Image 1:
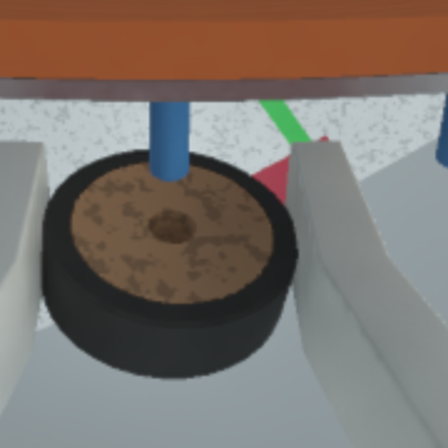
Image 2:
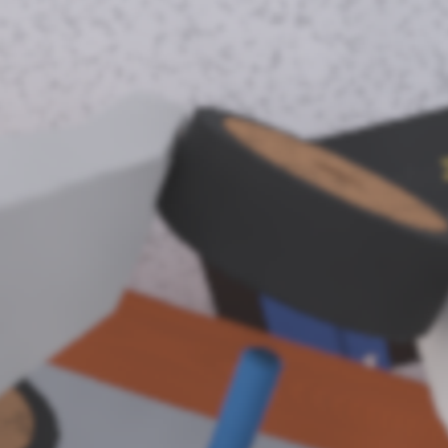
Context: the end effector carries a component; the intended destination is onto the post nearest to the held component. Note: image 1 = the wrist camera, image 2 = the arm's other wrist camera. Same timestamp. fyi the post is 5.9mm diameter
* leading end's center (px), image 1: (172, 226)
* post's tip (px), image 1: (169, 173)
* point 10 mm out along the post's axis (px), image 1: (169, 223)
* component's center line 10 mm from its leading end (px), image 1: (165, 267)
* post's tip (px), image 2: (265, 353)
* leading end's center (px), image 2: (291, 265)
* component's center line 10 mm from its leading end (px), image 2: (323, 199)
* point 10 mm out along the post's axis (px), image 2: (289, 289)
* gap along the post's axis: 12.5 mm
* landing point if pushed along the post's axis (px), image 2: (262, 345)
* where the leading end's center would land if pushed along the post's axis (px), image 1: (173, 164)
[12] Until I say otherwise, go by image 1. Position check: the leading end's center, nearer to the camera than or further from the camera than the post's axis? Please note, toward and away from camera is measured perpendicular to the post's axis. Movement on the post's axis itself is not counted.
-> further
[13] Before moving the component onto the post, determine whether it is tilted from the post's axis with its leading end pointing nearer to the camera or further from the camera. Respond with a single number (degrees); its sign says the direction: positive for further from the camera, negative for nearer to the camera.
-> -5
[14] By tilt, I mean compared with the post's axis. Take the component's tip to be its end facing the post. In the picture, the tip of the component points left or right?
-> right
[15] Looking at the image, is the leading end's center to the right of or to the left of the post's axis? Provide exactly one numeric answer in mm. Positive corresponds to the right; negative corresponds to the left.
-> +0.5
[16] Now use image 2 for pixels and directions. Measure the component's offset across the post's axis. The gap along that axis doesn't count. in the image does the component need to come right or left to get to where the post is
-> right
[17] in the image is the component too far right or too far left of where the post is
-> too far left
